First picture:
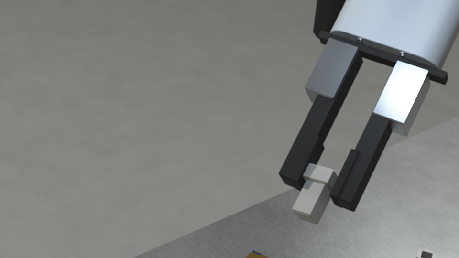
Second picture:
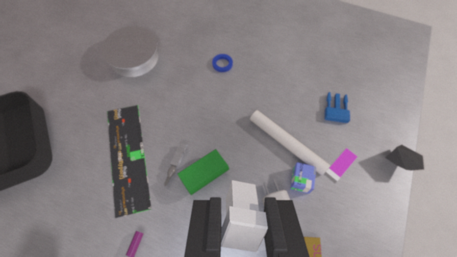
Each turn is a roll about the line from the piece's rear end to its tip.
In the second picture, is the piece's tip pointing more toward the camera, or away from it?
away
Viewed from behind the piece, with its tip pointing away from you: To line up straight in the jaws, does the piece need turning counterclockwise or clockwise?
counterclockwise
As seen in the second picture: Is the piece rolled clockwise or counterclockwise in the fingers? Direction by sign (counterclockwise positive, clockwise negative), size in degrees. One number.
-14.9
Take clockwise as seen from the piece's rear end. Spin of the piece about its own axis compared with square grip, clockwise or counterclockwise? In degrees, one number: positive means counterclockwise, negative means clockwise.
-14.9
